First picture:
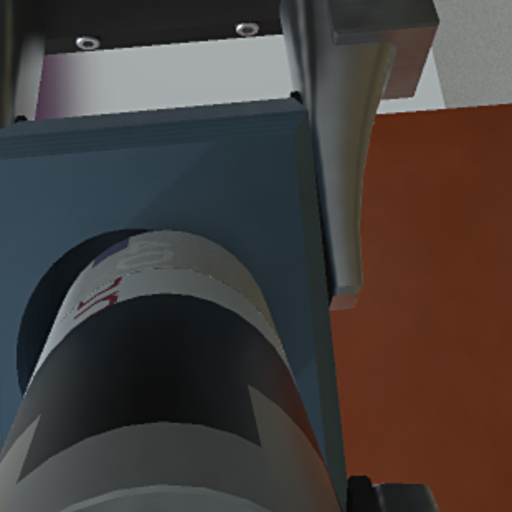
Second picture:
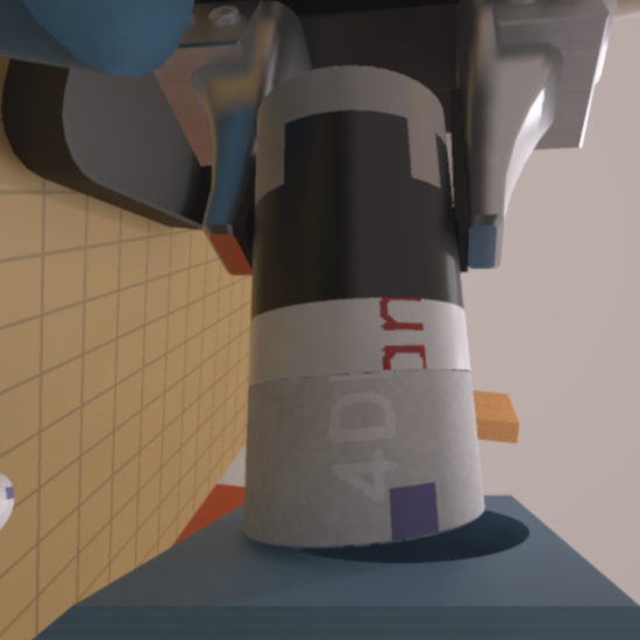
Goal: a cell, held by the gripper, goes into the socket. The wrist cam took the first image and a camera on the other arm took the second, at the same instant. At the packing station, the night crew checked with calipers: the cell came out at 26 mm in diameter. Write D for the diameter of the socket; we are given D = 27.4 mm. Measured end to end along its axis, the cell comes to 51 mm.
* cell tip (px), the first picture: (163, 347)
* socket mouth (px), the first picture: (131, 351)
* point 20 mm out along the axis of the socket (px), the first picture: (104, 449)
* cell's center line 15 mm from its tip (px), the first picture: (162, 414)
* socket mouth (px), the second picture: (402, 525)
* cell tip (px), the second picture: (367, 517)
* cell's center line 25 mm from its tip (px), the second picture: (359, 295)
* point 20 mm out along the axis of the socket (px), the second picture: (403, 343)
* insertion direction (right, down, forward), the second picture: [0.00, 0.95, -0.32]
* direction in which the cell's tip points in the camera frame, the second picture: [0.07, 0.95, -0.32]
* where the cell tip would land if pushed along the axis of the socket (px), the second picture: (366, 526)
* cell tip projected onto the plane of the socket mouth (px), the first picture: (164, 343)
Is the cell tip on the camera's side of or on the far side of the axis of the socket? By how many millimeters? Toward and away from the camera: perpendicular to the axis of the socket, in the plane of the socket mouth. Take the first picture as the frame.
2 mm to the camera's side
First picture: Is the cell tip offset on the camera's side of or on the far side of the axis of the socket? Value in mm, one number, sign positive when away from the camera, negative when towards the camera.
-2
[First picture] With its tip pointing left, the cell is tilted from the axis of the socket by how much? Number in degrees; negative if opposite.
+4
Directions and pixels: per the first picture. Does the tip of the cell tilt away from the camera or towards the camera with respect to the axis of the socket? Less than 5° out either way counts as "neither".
neither
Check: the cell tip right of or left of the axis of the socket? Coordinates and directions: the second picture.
left
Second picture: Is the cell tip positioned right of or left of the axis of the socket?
left
